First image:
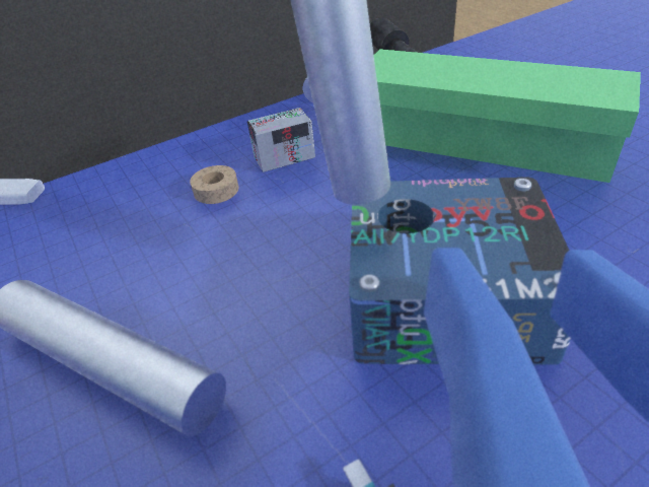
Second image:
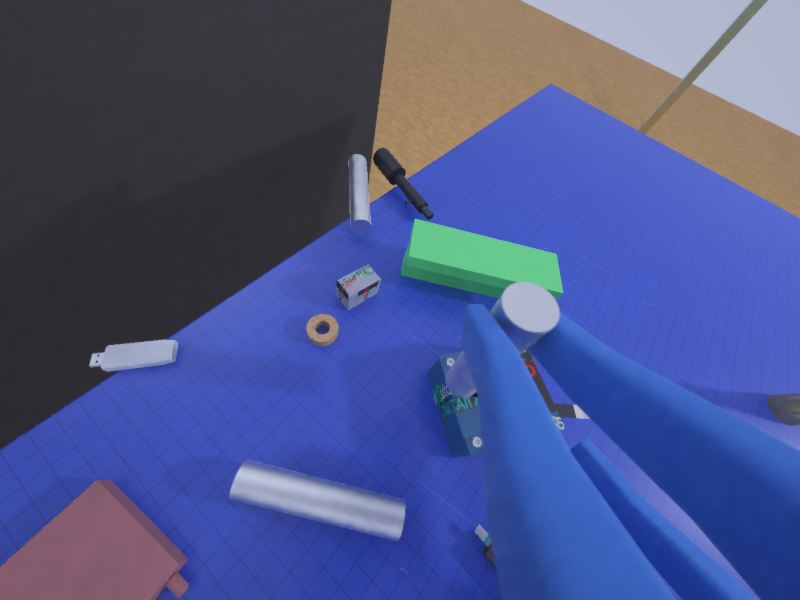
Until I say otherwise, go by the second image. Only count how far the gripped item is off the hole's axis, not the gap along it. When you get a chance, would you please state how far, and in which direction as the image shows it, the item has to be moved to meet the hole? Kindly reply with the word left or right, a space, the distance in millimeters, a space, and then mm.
right 13.2 mm
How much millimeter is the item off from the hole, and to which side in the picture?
13.2 mm to the left
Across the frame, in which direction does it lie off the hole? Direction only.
left
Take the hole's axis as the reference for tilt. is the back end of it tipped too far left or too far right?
left
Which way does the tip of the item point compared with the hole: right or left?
Right
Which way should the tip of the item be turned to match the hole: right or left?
Left
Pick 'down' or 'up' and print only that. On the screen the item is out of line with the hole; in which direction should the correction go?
up
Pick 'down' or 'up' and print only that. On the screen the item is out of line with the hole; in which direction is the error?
down
